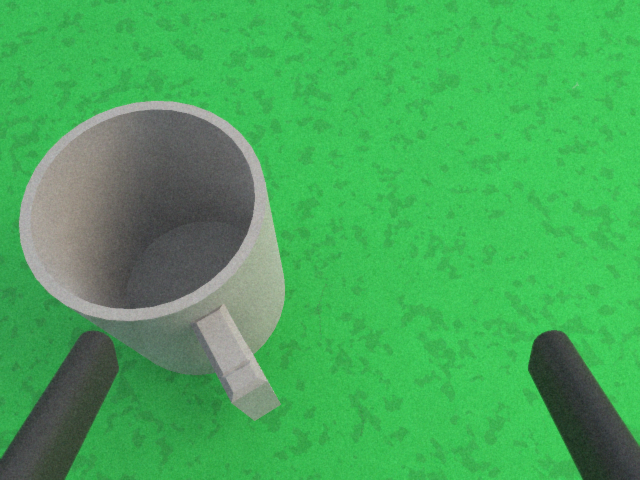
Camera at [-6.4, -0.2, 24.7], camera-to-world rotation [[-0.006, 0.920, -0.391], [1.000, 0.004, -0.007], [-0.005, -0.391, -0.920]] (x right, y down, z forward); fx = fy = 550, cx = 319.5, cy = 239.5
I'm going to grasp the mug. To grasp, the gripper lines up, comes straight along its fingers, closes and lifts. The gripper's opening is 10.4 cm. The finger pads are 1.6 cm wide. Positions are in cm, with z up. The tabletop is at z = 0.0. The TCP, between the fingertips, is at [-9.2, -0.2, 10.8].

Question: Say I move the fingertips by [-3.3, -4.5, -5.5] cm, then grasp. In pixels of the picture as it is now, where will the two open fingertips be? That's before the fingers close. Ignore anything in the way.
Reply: [59, 295] and [341, 295]

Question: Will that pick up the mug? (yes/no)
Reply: yes
